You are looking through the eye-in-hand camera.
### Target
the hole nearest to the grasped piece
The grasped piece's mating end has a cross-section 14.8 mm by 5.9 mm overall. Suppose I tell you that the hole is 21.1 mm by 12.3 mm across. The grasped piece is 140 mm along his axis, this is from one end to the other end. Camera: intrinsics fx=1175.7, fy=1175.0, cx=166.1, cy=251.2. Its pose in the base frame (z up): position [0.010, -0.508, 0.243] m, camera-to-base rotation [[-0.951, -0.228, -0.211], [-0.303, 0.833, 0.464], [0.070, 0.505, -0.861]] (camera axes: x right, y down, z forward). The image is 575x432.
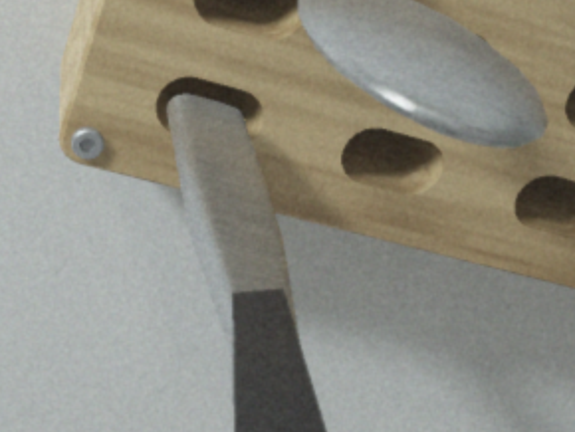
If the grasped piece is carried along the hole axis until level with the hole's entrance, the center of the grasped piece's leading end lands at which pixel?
(202, 102)
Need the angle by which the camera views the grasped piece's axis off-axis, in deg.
24°
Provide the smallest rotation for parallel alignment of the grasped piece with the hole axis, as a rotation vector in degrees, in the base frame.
[0, 0, 0]
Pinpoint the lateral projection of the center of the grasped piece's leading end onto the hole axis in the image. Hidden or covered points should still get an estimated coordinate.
(211, 117)
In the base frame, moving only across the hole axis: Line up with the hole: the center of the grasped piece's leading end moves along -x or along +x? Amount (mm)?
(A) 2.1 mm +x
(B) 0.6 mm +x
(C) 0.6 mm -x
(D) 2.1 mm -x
D
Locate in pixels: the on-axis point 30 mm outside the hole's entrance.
(228, 184)
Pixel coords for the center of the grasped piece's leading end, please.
(203, 107)
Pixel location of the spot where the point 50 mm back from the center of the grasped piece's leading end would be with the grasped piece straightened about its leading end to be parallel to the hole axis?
(235, 239)
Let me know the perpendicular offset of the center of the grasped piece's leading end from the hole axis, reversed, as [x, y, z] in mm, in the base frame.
[-2.1, 1.7, 0.0]
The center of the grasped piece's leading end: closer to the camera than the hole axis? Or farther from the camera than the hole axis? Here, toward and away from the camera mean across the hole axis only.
Closer
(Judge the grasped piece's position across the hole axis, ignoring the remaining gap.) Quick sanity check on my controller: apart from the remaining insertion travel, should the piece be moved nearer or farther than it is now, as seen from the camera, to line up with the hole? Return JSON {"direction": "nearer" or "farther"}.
{"direction": "farther"}
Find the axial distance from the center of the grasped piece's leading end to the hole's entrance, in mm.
2.4 mm
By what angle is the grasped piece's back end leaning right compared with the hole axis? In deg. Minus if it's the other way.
0
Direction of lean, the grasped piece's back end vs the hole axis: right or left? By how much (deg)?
0°
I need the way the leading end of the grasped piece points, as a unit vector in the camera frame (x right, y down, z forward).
[-0.07, -0.50, 0.86]
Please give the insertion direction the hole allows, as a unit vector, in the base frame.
[0.00, 0.00, -1.00]
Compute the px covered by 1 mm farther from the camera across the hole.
4.8
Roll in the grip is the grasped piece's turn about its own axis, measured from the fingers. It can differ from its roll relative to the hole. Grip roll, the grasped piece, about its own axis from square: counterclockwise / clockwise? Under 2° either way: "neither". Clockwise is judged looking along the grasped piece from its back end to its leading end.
Clockwise
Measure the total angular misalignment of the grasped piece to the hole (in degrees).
0°
